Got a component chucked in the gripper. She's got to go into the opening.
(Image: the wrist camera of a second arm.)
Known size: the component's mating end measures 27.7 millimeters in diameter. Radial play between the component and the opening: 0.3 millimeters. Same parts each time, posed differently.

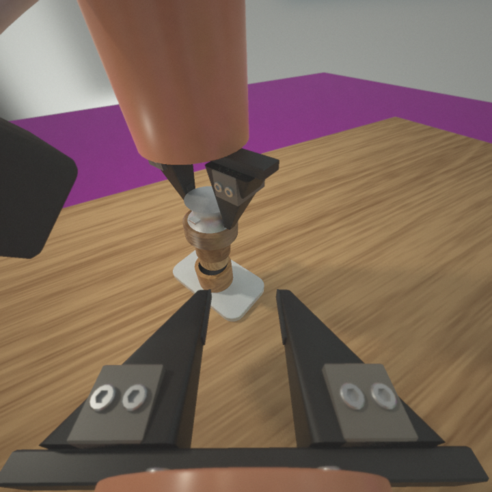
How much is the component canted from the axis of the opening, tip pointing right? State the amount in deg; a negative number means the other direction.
-4.8

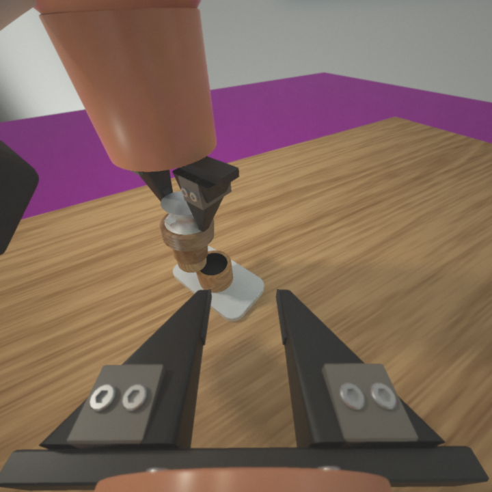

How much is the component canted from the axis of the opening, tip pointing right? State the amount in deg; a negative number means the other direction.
-7.8

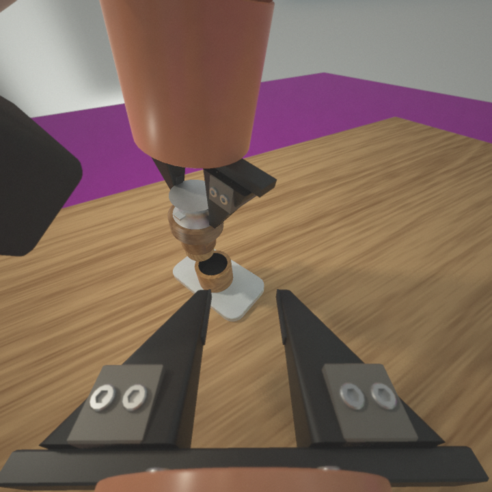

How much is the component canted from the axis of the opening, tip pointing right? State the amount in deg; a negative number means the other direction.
-6.0
